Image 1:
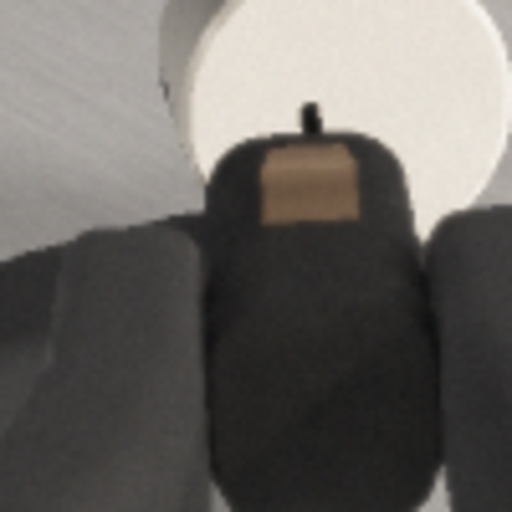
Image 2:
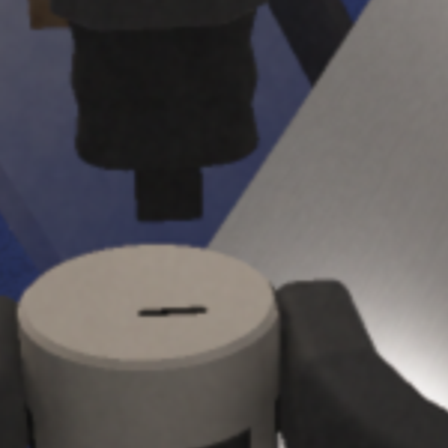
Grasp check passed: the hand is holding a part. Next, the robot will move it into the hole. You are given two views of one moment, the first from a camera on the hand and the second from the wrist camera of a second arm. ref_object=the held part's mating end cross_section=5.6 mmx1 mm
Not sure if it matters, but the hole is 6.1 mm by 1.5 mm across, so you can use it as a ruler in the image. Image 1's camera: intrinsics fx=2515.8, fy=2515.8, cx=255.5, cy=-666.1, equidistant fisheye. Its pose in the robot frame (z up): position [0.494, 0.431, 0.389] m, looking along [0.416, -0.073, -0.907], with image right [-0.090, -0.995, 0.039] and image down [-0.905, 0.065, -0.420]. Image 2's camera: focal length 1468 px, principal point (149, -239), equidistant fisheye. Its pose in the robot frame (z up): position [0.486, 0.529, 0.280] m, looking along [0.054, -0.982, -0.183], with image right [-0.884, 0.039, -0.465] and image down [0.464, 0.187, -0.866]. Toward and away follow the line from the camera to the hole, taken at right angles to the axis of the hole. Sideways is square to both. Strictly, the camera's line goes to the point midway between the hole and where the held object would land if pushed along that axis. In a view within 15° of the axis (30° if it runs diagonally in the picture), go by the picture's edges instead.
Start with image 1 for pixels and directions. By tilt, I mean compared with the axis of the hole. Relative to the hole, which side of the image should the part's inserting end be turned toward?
Left

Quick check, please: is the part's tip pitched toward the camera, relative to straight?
No

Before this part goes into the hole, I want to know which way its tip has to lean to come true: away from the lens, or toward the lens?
Toward the lens
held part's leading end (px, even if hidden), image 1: (305, 196)
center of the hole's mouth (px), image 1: (312, 143)
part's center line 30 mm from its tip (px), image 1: (322, 385)
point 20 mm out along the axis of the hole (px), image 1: (364, 247)
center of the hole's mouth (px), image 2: (172, 311)
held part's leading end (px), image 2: (169, 218)
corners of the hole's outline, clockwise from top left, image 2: (137, 309), (206, 305), (208, 313), (138, 317)
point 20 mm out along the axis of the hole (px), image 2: (165, 100)
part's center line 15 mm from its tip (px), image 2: (163, 59)
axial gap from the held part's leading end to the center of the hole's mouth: 10.1 mm
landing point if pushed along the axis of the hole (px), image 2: (173, 323)
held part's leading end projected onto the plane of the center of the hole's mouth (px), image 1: (282, 146)

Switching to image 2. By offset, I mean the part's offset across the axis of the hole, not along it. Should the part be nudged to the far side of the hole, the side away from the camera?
Yes

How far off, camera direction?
2.1 mm too close to the camera.
